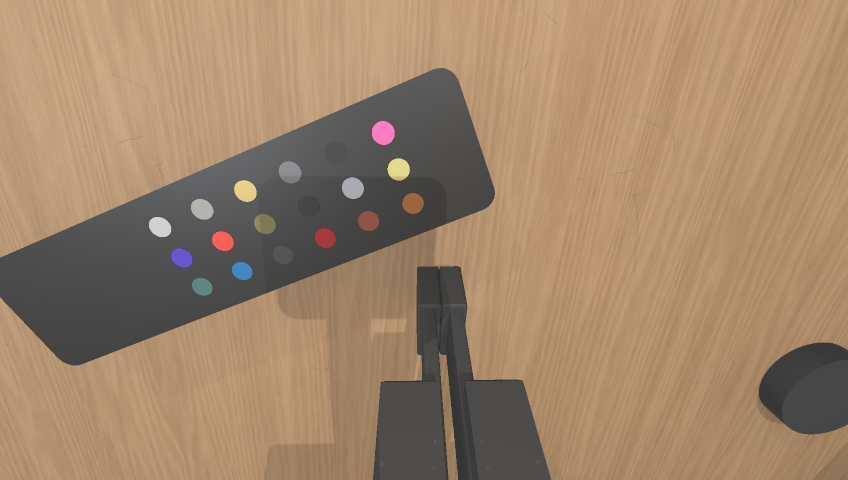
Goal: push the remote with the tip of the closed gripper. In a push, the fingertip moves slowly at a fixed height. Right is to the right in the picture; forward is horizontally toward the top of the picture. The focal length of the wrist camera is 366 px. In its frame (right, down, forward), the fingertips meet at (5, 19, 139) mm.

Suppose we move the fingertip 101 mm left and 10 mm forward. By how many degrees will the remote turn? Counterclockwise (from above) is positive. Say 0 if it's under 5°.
-9
